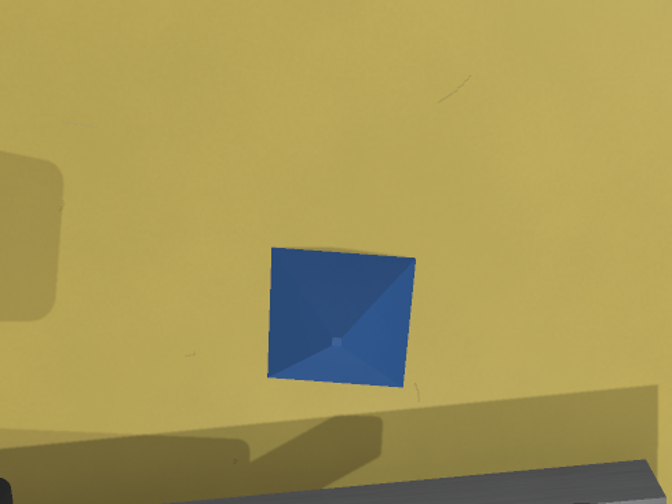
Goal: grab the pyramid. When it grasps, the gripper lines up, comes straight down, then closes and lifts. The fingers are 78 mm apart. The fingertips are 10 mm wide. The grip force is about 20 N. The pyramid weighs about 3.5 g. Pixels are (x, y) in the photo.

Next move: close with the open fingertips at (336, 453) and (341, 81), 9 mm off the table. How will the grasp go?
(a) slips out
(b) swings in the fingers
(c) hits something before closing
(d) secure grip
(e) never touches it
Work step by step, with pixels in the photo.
Way in: clear.
The fingers overlap it by 3 mm from their tips.
They meet a corner or a slope.
That's too steep for friction to hold.
Answer: a
